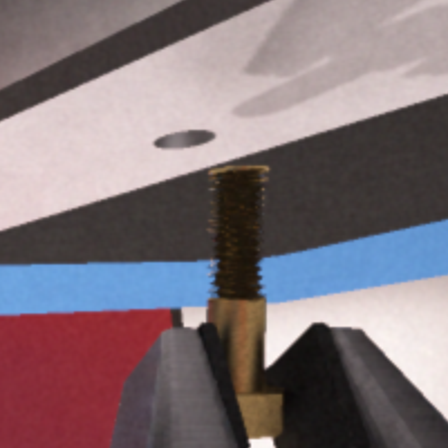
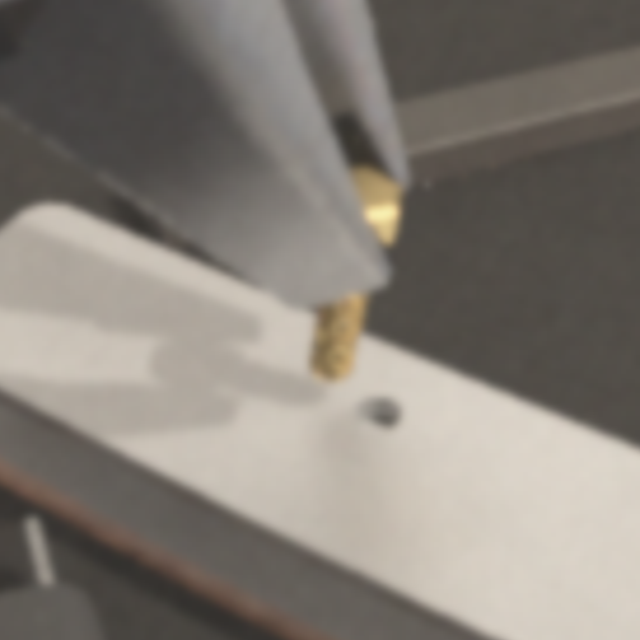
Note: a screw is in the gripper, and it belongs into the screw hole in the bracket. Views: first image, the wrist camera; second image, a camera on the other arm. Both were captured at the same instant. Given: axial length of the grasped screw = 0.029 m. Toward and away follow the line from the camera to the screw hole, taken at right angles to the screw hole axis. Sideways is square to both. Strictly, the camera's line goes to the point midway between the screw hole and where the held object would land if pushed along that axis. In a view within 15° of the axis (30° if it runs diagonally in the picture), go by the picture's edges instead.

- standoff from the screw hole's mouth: 0.5 cm
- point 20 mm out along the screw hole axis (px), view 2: (365, 297)
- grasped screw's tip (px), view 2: (330, 367)
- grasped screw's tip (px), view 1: (238, 167)
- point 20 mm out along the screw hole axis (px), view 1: (192, 311)
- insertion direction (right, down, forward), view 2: [-0.01, 0.77, 0.64]
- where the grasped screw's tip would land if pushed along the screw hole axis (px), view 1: (235, 120)
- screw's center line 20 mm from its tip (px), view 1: (235, 351)
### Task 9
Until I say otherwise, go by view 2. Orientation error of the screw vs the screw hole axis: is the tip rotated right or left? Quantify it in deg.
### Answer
left, 12.4°
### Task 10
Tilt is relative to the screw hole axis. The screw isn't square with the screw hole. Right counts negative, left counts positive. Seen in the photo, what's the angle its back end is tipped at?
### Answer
-12.4°
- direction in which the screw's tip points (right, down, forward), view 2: [-0.22, 0.77, 0.60]
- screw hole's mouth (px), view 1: (184, 139)
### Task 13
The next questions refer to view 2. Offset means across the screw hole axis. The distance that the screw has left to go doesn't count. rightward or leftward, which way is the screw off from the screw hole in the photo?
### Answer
leftward
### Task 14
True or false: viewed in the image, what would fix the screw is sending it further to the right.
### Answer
True
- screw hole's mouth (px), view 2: (377, 413)
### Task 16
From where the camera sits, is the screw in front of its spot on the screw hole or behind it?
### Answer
behind
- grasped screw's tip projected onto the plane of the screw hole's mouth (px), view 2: (334, 396)
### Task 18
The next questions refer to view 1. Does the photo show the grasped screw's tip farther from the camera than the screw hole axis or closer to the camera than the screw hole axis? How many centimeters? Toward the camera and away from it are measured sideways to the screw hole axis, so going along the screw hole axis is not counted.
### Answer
closer, 0.4 cm
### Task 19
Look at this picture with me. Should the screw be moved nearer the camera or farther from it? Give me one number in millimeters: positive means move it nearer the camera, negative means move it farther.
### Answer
-4 mm
